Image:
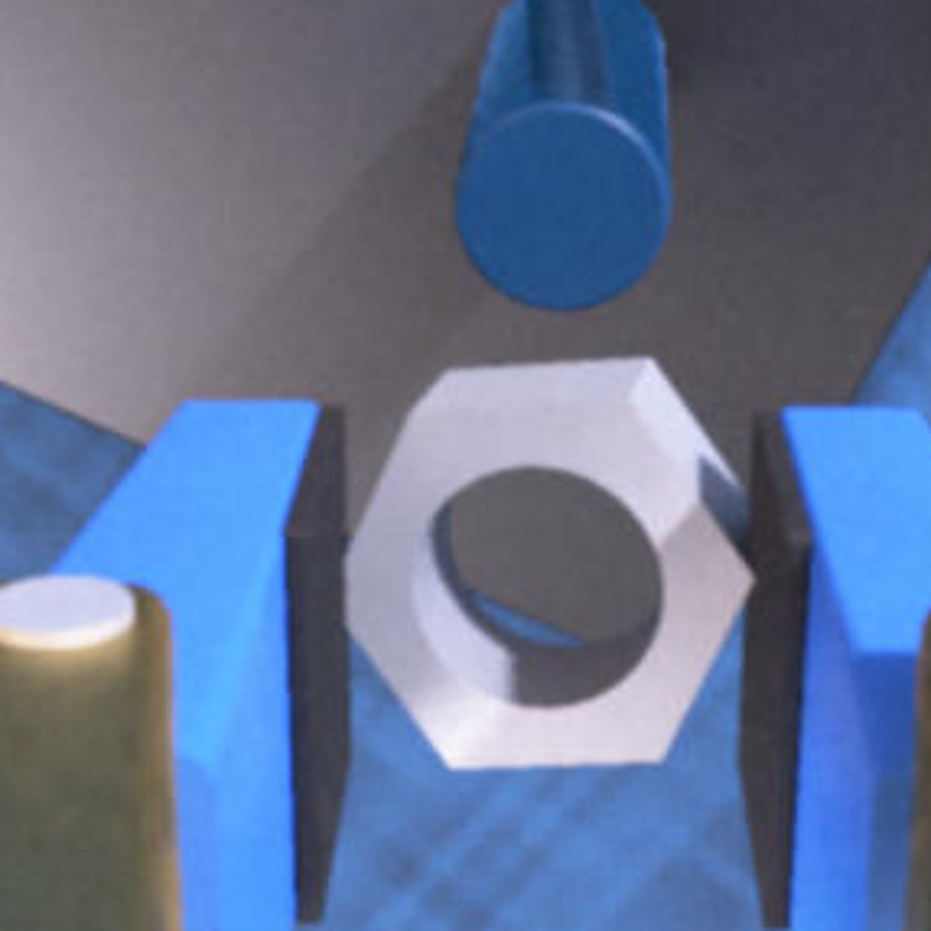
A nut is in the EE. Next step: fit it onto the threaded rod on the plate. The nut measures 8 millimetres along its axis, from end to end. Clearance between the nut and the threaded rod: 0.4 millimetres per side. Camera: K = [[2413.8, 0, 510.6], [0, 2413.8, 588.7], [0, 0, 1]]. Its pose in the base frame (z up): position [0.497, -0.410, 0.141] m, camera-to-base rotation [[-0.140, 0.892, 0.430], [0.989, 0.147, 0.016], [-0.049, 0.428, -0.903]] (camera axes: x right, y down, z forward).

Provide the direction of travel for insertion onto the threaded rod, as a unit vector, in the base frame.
[0.00, 0.00, -1.00]
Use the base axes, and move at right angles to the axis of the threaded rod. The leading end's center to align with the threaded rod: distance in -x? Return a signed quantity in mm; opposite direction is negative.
14.2
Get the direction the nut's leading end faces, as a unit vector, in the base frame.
[0.12, 0.13, -0.98]
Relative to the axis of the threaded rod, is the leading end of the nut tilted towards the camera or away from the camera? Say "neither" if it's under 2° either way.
Away
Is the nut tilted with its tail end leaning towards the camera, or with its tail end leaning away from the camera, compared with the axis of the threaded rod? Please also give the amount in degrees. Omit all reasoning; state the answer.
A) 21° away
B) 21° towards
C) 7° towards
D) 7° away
C
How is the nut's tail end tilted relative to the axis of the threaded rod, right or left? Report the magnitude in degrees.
7° left
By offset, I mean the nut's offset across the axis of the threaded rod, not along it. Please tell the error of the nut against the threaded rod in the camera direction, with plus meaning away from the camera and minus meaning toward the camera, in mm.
+14.3 mm
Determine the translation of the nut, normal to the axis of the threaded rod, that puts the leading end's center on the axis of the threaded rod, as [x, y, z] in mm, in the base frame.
[-14.2, -2.4, 0.0]
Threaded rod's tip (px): (561, 210)
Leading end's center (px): (565, 533)
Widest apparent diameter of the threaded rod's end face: 215 px
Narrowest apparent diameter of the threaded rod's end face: 208 px
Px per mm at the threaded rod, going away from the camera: 21.9
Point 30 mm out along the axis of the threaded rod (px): (533, 468)
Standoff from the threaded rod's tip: 3.0 mm
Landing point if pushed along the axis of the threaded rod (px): (567, 508)
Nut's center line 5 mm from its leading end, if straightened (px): (562, 580)
